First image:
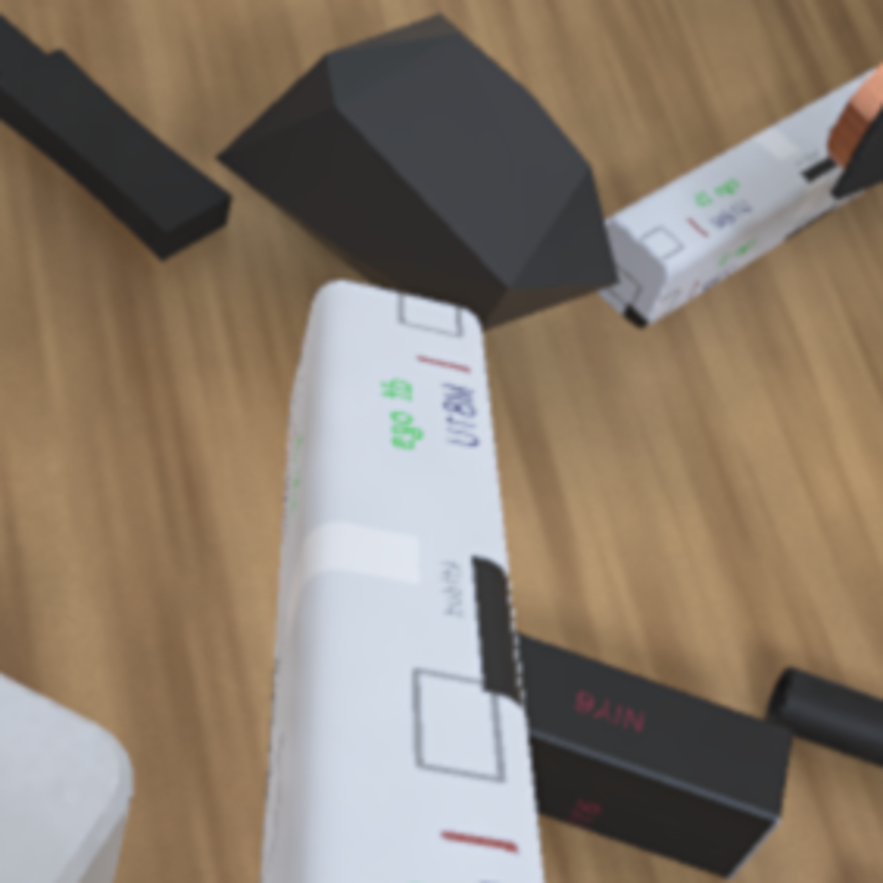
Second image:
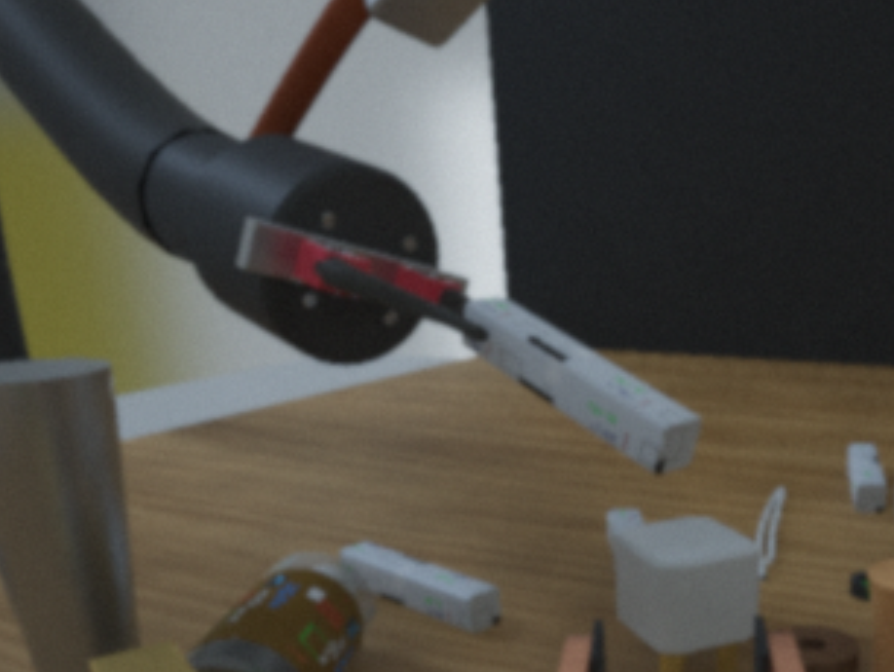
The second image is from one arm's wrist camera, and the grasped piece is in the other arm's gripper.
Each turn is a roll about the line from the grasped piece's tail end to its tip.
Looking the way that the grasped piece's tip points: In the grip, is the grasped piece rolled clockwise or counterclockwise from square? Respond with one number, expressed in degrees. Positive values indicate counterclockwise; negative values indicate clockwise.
-16
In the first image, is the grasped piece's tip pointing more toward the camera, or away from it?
Away
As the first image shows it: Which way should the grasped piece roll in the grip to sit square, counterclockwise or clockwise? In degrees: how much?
Counterclockwise, 16°
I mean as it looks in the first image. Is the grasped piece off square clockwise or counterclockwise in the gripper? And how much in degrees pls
Clockwise, 16°
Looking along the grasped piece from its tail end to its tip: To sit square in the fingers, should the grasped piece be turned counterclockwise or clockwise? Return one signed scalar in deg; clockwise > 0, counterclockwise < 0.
-16
